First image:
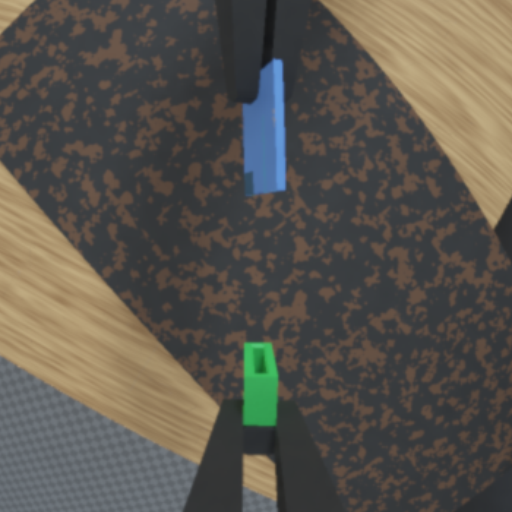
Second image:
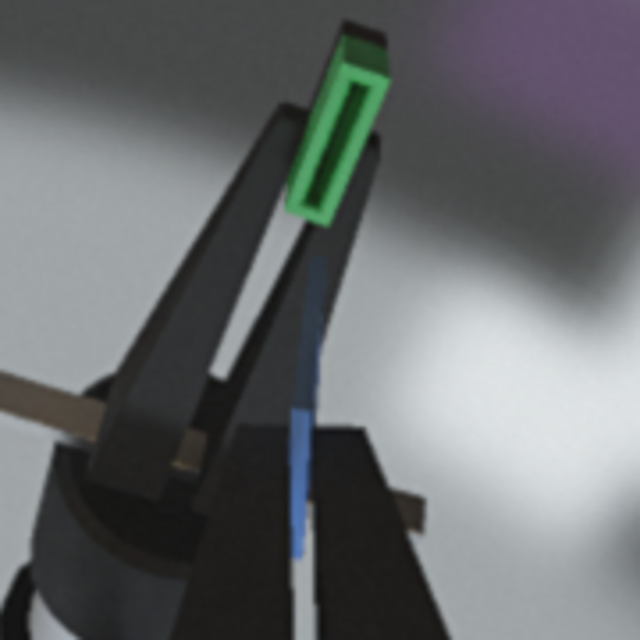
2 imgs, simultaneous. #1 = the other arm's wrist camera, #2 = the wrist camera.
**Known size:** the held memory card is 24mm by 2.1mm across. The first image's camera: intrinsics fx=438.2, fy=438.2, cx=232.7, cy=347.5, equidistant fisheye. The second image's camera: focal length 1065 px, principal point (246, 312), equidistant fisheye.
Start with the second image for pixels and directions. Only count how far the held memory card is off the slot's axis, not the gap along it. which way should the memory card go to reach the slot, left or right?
right
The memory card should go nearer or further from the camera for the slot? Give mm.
Nearer, 5.8 mm.
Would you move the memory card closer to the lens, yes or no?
Yes
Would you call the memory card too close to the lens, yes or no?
No
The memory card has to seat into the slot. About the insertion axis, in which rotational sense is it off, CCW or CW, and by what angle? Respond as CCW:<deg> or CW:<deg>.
CCW:17.5
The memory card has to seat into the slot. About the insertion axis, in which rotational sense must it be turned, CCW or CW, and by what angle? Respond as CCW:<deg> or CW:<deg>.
CW:17.5
